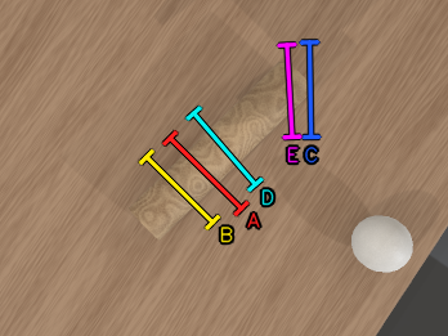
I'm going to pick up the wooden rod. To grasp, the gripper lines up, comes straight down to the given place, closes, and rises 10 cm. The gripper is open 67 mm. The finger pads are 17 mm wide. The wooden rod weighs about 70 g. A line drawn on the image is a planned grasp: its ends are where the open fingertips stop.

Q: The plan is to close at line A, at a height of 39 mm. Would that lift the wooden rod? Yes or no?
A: No
